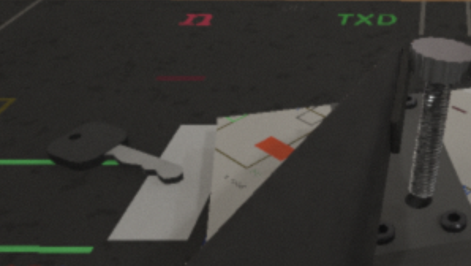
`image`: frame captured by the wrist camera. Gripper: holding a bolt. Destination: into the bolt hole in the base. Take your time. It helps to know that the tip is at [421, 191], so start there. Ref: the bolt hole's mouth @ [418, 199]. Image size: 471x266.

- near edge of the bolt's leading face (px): [421, 198]
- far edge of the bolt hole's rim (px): [418, 191]
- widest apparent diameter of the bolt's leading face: 25 px
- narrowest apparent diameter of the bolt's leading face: 14 px
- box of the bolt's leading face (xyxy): [408, 184, 433, 198]
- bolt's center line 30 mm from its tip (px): [441, 68]
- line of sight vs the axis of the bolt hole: 51°
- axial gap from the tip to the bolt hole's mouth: 0.5 cm
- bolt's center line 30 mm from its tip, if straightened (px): [420, 73]
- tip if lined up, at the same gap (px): [418, 181]
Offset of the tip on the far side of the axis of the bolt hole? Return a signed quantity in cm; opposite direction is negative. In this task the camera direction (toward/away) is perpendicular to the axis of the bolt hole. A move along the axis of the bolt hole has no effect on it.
-0.4
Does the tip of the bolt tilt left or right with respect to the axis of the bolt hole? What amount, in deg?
left, 9°
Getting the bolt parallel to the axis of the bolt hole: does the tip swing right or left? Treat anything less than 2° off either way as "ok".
right
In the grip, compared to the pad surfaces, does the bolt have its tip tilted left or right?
left
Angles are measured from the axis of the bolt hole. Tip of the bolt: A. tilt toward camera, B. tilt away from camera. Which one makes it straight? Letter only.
B
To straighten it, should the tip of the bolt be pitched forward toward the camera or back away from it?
The tip should be pitched back away from the camera.
